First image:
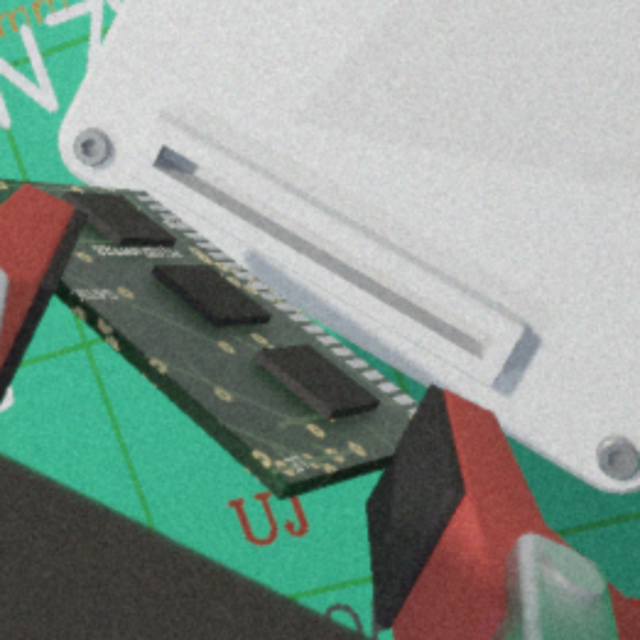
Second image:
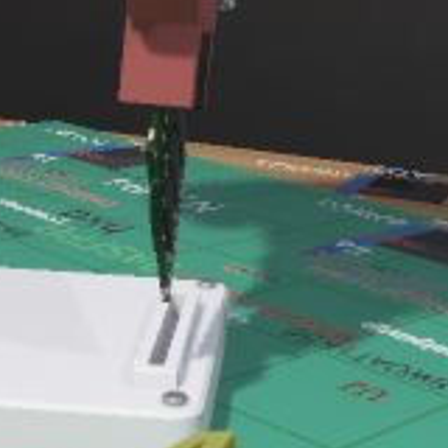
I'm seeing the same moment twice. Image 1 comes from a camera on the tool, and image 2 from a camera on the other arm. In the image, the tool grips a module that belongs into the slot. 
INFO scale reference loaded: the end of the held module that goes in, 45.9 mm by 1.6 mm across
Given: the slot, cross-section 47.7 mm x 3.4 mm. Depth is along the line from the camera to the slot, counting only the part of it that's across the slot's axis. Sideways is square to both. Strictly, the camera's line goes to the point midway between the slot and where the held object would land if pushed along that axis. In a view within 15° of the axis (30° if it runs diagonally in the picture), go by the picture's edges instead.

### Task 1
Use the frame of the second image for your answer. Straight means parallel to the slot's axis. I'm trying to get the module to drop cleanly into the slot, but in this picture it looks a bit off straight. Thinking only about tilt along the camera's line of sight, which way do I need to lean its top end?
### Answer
Away from the camera
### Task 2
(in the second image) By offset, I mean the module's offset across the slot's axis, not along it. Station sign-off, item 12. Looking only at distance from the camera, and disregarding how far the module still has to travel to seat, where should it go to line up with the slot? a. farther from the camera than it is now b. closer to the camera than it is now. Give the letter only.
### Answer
a
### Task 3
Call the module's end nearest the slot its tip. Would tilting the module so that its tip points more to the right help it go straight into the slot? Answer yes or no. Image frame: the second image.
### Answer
no
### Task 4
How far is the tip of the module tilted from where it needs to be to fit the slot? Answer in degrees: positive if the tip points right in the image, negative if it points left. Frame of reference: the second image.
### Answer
+6°
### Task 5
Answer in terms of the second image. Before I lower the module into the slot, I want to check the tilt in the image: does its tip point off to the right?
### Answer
Yes
